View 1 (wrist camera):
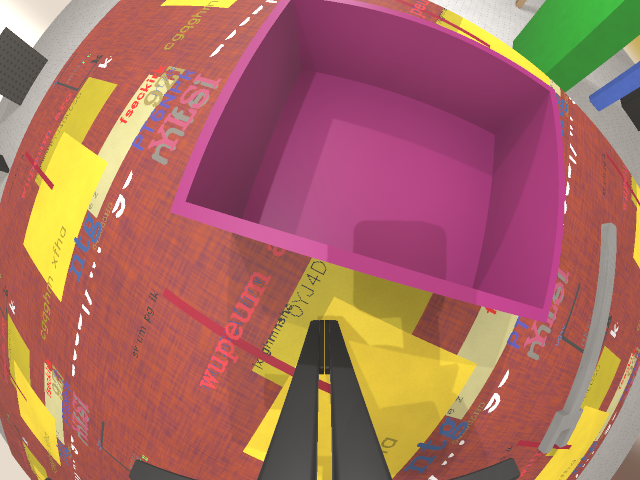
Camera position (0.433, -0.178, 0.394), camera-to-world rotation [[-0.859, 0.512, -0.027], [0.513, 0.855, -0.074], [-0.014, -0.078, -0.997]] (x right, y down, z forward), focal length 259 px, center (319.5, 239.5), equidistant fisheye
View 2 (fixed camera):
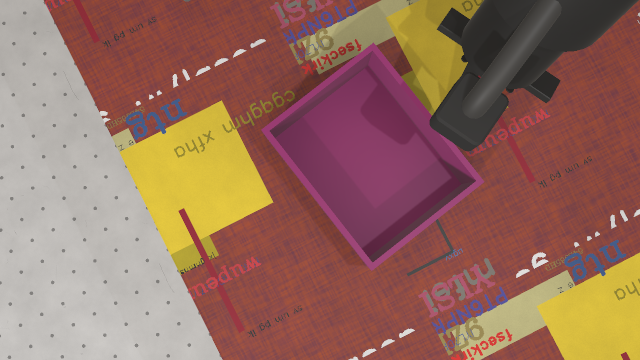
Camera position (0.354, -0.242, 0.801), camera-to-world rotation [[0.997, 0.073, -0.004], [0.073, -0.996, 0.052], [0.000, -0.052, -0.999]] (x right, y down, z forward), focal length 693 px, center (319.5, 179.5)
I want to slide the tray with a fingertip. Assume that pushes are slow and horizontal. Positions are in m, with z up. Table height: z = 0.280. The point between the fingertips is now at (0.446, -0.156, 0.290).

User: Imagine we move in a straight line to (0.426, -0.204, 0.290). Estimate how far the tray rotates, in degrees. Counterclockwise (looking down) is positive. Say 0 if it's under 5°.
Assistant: -17

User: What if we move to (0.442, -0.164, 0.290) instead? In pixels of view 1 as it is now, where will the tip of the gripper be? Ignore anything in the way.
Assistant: (323, 301)

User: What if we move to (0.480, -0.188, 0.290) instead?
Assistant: (217, 295)
